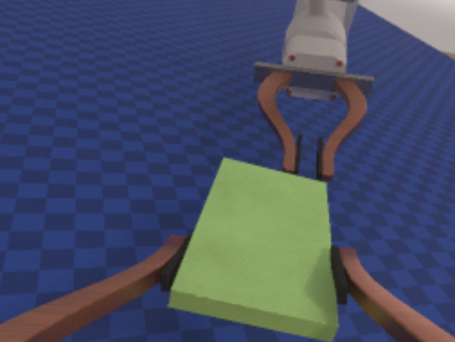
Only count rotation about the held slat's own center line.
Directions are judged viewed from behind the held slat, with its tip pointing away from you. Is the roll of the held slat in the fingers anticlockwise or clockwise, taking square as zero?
clockwise
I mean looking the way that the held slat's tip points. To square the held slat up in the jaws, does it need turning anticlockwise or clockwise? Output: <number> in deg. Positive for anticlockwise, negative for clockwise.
+11
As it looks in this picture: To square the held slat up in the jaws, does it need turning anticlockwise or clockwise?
anticlockwise
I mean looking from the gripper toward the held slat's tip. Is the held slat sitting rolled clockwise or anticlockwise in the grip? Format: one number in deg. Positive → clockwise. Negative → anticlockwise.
+11
